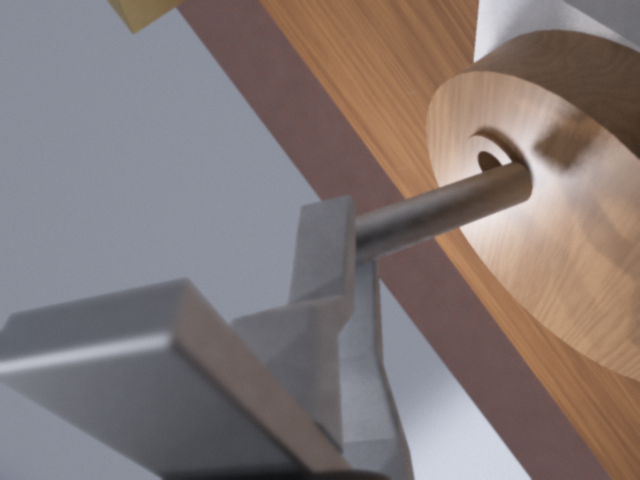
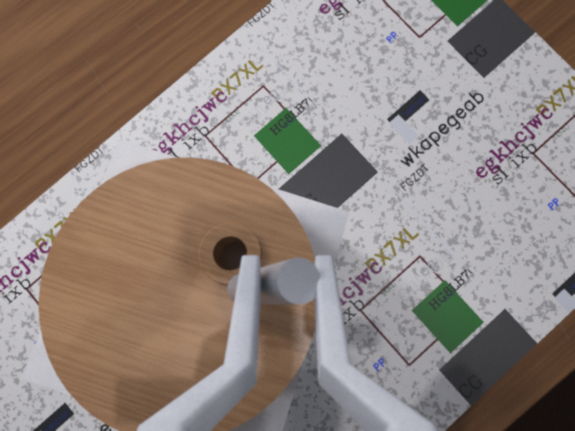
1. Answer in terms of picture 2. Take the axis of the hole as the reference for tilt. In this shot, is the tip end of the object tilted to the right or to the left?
It's tilted to the left.

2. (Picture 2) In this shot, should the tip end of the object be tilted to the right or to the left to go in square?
It should be tilted to the right.

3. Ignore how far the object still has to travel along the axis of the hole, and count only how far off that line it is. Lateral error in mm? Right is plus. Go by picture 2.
5.3 mm

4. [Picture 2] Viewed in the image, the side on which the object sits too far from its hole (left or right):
Right

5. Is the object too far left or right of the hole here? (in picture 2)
right

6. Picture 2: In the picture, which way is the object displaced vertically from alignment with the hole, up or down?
Down
